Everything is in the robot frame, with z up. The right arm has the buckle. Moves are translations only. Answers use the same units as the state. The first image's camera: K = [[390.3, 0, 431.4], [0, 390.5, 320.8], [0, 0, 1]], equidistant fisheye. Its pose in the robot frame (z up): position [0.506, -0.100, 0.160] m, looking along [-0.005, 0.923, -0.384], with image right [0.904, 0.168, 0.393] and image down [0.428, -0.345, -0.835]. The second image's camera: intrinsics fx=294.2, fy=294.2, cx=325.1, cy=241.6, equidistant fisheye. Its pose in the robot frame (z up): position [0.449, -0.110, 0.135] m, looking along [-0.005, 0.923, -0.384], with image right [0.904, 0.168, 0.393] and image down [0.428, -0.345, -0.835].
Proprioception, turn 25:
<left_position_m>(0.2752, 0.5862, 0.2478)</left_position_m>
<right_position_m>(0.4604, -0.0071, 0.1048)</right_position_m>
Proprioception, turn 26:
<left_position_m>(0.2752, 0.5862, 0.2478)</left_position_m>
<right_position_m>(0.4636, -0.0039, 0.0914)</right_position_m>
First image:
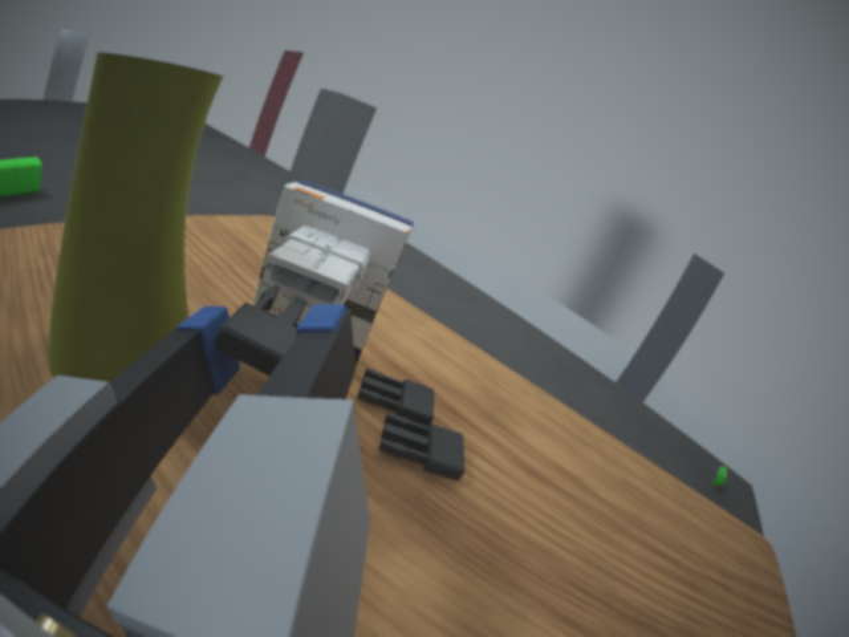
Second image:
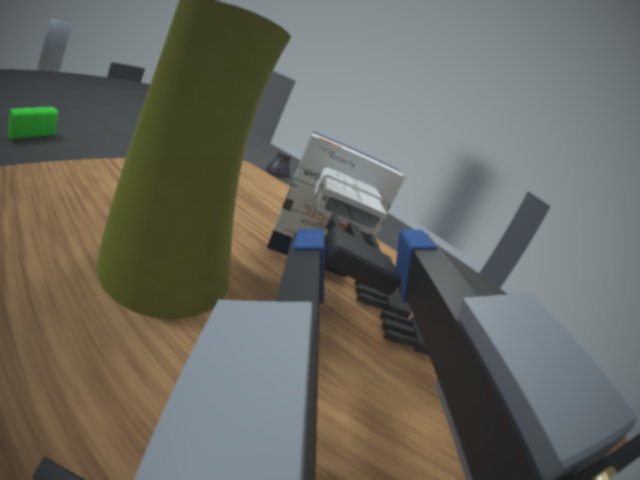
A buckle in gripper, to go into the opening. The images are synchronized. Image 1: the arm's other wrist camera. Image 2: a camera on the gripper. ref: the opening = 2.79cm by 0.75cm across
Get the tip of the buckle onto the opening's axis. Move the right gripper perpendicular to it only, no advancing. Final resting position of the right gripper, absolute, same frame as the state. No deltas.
(0.4619, -0.0042, 0.0977)

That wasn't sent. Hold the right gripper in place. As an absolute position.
(0.4636, -0.0039, 0.0914)
